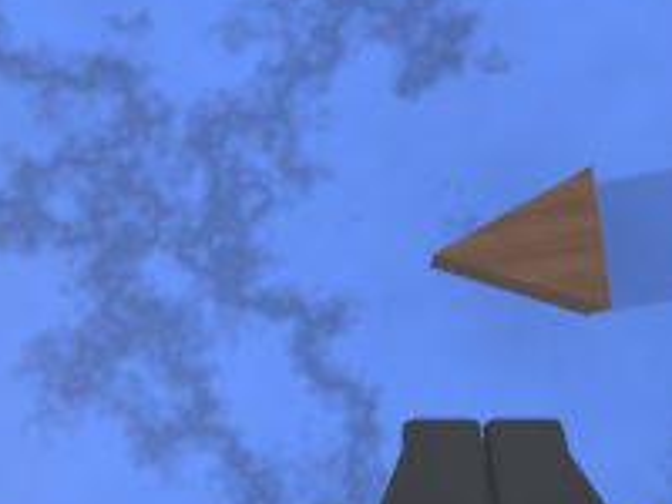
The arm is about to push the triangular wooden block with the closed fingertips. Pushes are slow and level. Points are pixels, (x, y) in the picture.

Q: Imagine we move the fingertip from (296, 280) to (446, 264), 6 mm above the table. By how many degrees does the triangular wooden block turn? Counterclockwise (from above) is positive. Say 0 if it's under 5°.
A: 0
